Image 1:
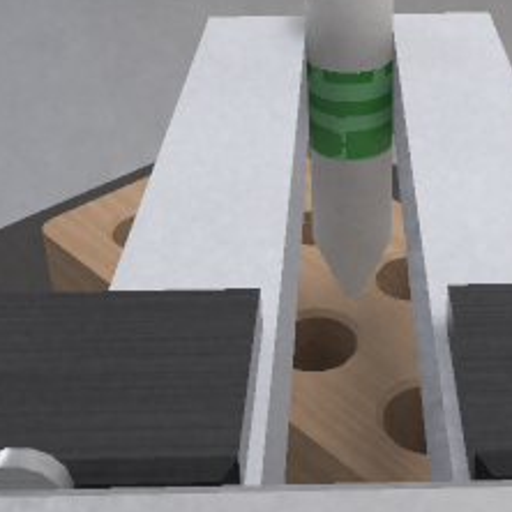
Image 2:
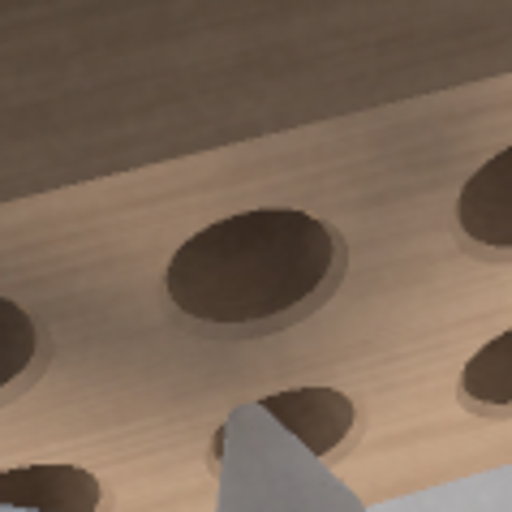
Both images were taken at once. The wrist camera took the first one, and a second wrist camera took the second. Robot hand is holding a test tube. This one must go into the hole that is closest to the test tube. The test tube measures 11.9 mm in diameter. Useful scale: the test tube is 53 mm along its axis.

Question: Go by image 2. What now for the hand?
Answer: Move the test tube 4.3 mm right and 4.4 mm toward the camera. Then slide it straight in.
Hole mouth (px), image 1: (315, 338)
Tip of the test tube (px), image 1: (353, 292)
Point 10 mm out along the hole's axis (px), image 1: (313, 286)
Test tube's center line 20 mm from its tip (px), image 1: (351, 180)
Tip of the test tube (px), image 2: (246, 414)
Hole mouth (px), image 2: (254, 277)
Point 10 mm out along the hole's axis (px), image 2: (295, 384)
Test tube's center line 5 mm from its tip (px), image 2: (265, 468)
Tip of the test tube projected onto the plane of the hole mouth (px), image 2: (214, 327)
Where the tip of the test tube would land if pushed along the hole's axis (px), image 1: (354, 335)
